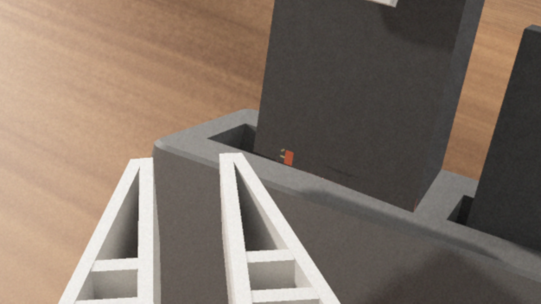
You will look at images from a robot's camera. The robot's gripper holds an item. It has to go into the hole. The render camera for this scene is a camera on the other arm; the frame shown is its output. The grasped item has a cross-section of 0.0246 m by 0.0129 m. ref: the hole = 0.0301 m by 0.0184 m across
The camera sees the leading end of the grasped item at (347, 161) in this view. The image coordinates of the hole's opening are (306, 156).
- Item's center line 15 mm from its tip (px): (364, 72)
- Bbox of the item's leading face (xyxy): [253, 115, 441, 213]
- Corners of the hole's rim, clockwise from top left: (206, 138), (245, 123), (403, 174), (379, 197)
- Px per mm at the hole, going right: 6.0
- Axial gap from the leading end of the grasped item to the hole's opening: 6 mm
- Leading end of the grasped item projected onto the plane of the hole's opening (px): (337, 198)
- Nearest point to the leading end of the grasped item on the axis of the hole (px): (315, 123)
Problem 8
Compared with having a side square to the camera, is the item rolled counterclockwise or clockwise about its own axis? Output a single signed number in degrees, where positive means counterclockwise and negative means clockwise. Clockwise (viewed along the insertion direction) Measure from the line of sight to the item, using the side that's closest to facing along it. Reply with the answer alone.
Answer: -16
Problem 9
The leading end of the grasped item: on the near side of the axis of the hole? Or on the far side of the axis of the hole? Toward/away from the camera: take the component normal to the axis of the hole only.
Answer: Near side
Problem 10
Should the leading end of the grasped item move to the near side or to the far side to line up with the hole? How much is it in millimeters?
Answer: Far side, 19 mm
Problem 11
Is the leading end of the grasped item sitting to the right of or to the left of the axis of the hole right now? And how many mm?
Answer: Right, 6 mm
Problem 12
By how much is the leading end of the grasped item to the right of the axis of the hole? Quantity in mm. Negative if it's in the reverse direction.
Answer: 6
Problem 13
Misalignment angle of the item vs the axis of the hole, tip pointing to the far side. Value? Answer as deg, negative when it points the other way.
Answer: 19
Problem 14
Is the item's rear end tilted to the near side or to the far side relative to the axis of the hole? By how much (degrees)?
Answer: Near side, 19 degrees
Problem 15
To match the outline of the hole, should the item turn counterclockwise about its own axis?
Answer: Yes
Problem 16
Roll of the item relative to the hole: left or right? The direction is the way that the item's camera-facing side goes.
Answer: Left
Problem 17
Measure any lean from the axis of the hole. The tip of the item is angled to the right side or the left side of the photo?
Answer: It is angled to the right side.
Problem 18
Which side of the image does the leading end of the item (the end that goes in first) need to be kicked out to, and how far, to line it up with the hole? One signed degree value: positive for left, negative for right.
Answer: 3°
